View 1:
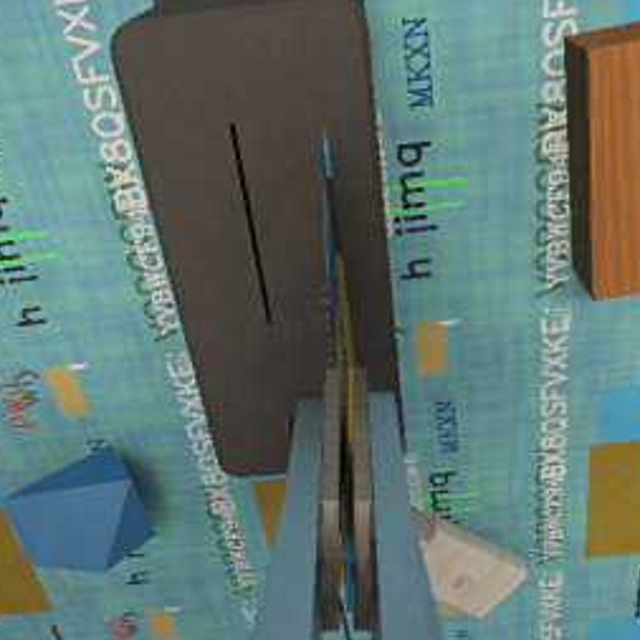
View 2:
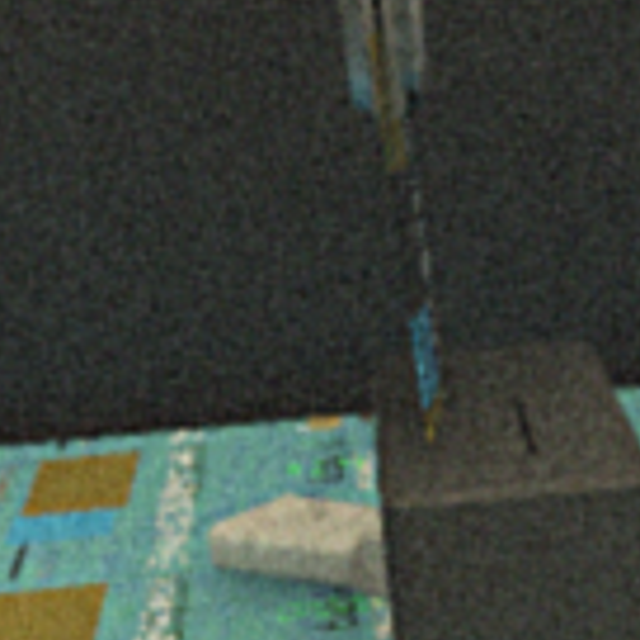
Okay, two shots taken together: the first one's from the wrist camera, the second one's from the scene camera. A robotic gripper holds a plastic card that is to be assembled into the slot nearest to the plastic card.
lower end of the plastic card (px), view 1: [325, 236]
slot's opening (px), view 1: [252, 232]
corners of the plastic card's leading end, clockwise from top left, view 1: [322, 136], [326, 136], [328, 321], [325, 321]
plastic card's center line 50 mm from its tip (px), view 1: [336, 359]
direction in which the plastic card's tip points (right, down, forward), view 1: [-0.07, -0.57, 0.82]
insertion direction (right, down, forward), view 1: [-0.01, -0.50, 0.86]
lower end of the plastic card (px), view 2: [441, 418]
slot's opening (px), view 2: [523, 423]
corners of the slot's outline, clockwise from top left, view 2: [511, 396], [517, 395], [536, 453], [530, 454]
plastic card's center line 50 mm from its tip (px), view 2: [408, 197]
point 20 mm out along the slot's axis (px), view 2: [516, 337]
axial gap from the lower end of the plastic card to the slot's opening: 2.2 mm
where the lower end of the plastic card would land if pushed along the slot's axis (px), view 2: [442, 428]
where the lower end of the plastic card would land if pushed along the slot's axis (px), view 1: [325, 232]

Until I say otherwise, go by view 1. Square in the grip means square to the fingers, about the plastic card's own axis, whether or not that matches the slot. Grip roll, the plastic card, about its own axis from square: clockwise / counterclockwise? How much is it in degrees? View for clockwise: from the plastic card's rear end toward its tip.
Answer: 0°

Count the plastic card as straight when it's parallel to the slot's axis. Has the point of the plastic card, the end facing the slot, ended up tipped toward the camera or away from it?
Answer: Toward the camera

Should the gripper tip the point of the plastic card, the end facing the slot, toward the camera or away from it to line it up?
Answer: Away from it

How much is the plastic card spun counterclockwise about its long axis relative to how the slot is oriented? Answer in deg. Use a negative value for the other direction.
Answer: -6
